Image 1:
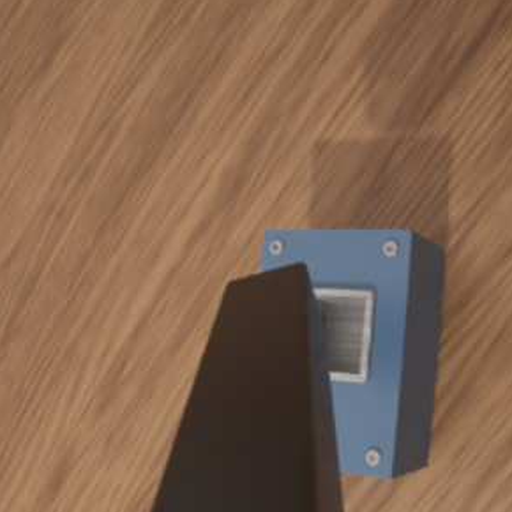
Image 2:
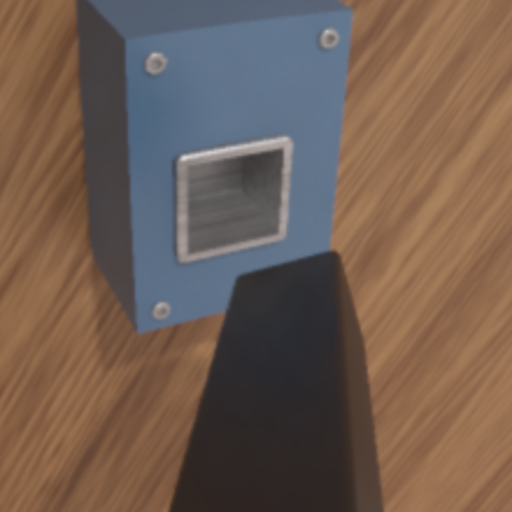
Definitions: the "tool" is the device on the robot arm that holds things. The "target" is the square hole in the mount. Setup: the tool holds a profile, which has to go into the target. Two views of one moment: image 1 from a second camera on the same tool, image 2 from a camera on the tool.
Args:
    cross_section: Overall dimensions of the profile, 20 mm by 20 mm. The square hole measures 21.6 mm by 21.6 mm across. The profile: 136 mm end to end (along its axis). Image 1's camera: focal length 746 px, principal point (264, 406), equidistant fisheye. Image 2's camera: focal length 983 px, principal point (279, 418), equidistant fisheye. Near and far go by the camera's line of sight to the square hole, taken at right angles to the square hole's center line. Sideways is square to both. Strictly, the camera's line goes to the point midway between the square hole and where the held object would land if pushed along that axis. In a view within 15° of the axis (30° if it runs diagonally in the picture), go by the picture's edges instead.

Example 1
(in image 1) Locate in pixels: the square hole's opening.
(328, 333)
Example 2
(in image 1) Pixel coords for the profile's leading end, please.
(276, 309)
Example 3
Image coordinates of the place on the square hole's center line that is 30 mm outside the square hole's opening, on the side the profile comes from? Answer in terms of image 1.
(276, 327)
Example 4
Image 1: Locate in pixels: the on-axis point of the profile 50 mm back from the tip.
(269, 390)
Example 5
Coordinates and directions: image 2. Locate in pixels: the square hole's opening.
(235, 201)
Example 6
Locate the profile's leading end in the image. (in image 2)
(300, 312)
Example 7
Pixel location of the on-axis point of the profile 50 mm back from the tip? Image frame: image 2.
(293, 424)
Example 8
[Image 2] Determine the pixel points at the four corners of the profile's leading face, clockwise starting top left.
(232, 276), (338, 248), (366, 348), (263, 374)
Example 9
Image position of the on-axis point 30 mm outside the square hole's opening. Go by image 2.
(300, 279)
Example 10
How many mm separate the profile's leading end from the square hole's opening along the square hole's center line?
35 mm
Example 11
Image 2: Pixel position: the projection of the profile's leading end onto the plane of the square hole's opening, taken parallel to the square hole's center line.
(225, 219)
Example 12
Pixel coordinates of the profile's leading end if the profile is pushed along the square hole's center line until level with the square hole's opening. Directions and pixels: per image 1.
(336, 320)
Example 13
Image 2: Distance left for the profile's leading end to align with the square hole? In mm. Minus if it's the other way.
-4
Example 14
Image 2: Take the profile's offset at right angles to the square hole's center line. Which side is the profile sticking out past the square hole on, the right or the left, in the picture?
left
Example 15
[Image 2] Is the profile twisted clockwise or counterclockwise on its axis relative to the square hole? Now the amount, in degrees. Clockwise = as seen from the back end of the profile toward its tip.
Counterclockwise, 15 degrees
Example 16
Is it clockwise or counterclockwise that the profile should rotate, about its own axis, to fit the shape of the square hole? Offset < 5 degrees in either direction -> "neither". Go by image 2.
Clockwise
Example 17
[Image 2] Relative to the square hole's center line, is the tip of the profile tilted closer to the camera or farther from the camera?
Farther
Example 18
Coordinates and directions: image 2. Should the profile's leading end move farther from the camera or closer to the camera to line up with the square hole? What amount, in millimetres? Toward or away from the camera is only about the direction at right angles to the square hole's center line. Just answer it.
Closer, 2 mm
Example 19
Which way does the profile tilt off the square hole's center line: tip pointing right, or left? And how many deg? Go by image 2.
Right, 11 degrees
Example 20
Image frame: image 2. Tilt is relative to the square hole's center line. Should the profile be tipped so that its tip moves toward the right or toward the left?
Its tip should move toward the left.
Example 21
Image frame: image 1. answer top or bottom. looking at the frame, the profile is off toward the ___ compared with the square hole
top
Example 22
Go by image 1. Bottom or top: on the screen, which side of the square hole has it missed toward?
top
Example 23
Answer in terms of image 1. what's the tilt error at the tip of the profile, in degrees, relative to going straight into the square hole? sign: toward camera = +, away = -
-31°
